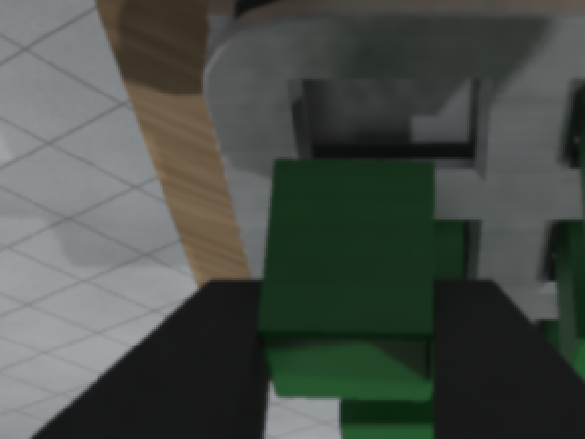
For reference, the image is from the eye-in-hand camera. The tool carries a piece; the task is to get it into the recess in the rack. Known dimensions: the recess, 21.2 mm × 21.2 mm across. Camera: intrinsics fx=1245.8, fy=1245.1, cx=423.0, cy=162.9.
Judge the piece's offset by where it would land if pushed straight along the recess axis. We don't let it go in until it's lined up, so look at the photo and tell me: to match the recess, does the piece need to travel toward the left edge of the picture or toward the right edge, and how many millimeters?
Toward the right edge, 3.9 mm

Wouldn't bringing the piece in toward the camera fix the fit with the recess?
Yes

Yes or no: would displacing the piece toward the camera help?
Yes
